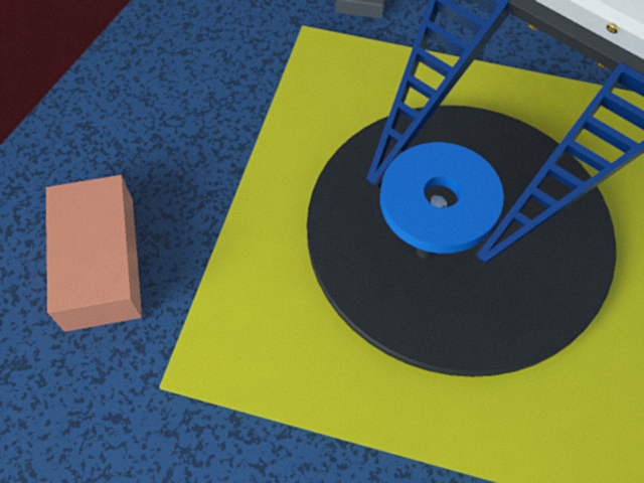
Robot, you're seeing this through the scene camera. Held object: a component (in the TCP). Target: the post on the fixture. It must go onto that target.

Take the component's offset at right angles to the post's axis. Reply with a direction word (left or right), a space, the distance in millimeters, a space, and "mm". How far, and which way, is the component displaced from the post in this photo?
right 0.7 mm
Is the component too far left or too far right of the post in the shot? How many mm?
Right, 0.7 mm
